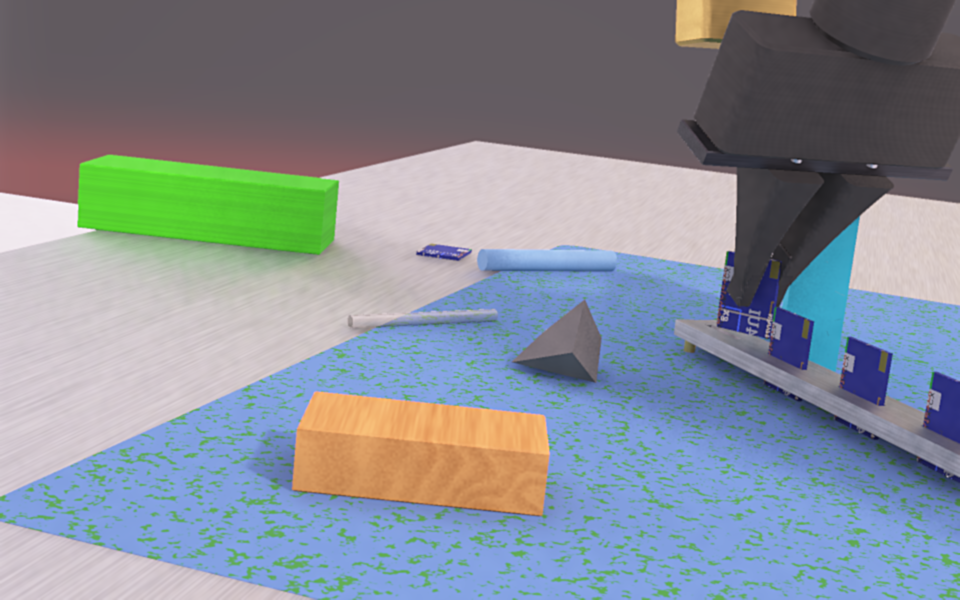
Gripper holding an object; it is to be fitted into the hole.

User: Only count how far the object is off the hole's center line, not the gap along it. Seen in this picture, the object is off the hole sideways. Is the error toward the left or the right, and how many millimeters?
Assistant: Toward the right, 8 mm
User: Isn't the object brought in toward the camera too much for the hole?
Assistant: Yes
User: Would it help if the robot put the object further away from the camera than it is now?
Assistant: Yes
